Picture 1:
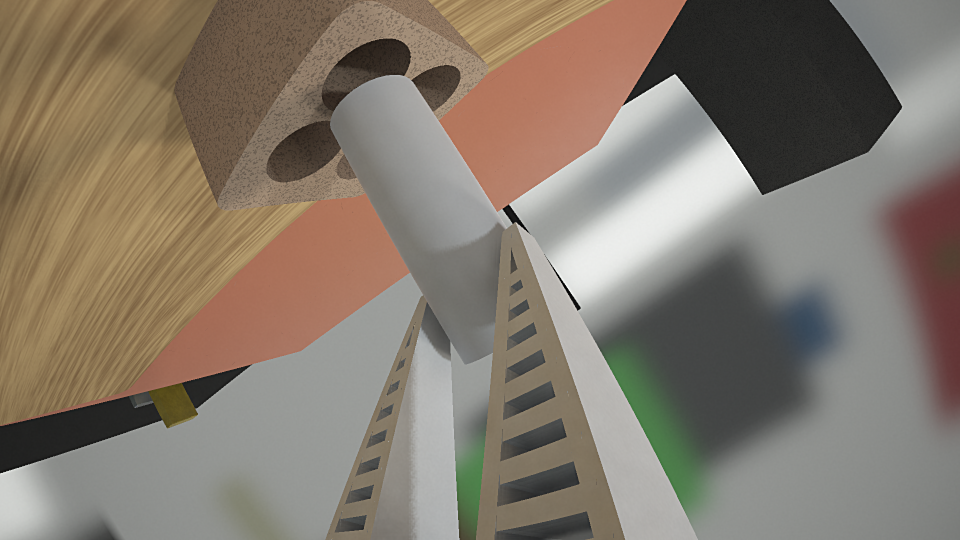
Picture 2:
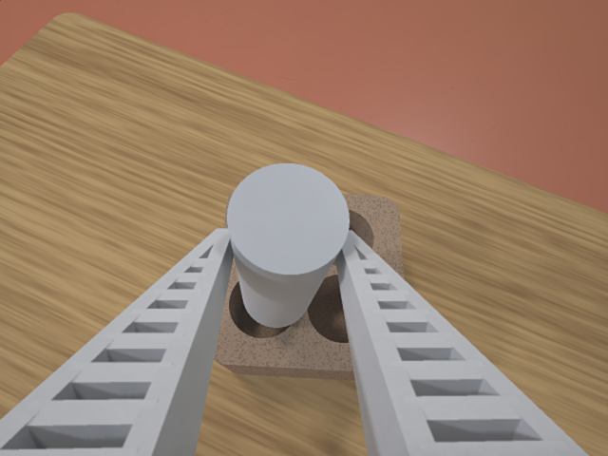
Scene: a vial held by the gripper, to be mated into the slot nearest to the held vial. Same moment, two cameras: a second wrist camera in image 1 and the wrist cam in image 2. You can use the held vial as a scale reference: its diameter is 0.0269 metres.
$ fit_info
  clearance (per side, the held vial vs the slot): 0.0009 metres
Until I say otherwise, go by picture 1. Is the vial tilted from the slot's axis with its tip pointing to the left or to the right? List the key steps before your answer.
Tip at [371, 105]
50 mm back along its center line: [460, 253]
If it were straight, that would be at [470, 246]
The difference has a component of 11.9 px to the left
At about 3.93 px/mm, that's 11.9 / 3.93 = 3.0 mm
Its back end leans asin(3.0 / 50) = 3° that way, so its tip points to the right
=> right

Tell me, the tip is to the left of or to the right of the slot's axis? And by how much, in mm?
3.7 mm left

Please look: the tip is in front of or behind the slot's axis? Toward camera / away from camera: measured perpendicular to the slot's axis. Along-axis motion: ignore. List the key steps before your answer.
Picture 1: tip at [371, 105], slot at [367, 77]
Picture 2: tip at [276, 293], slot at [264, 302]
Let g be the gap along the axis, d the offset away from picture 1's camera, and s the offset to the right in picture 1
s ≈ -3.7 mm
In picture 1 it looks 7.6 mm out along the axis: 0.82 g + 0.58 d + 0.01 s = 7.6
In picture 2 it looks 5.7 mm across the axis (right is positive): 0.65 d - 0.76 s = 5.7
Solving: g = 6.2 mm, d = 4.4 mm
=> behind

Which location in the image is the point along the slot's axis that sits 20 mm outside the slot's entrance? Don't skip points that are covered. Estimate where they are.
[402, 126]

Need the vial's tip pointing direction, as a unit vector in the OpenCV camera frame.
[-0.51, -0.85, 0.08]

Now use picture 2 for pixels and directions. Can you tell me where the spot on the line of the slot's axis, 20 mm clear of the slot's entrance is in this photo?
[261, 289]

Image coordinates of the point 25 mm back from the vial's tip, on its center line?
[279, 276]

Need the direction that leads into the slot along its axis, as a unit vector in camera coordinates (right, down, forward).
[-0.05, 0.41, 0.91]

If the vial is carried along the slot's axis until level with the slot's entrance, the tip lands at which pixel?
[277, 297]

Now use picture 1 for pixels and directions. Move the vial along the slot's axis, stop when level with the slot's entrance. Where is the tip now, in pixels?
[361, 91]

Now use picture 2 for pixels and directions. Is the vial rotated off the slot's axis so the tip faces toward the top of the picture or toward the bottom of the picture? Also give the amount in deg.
2 deg up

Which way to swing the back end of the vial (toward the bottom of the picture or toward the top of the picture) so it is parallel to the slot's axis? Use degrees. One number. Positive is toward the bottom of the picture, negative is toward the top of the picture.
-2

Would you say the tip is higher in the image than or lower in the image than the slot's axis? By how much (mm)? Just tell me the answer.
2.2 mm higher

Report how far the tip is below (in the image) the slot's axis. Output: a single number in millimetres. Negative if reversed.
-2.2
